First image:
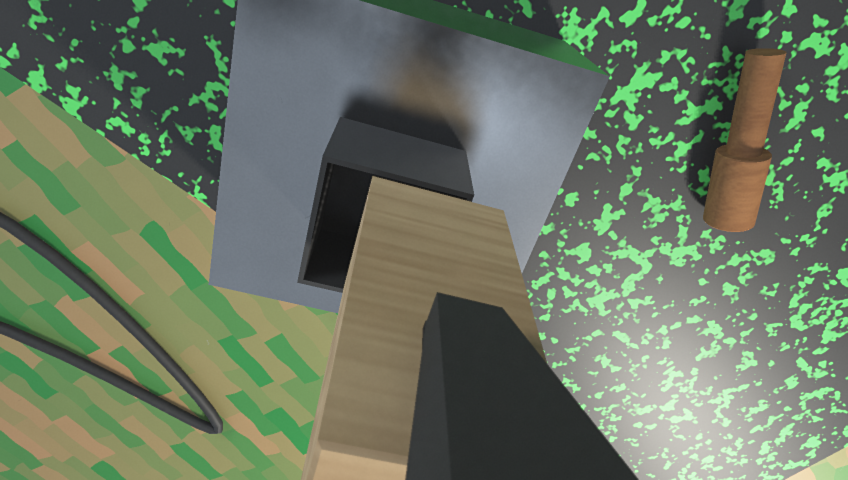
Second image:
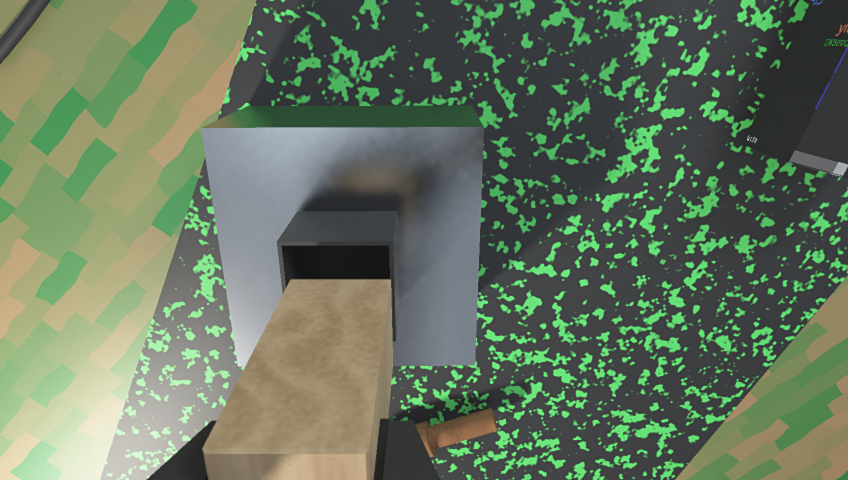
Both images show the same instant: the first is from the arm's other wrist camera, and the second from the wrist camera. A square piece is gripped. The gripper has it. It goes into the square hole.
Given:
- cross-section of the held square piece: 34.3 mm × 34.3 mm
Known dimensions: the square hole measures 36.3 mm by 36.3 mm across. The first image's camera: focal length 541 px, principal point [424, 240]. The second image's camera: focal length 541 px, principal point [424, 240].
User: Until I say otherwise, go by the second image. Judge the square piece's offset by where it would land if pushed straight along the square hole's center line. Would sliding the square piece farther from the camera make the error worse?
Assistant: Yes
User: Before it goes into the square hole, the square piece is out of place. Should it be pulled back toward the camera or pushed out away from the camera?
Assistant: Pulled back
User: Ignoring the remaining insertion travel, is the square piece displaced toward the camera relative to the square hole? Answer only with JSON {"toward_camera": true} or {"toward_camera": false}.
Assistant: {"toward_camera": false}
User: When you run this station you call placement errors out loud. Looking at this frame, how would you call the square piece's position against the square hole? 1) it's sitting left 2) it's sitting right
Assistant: 2
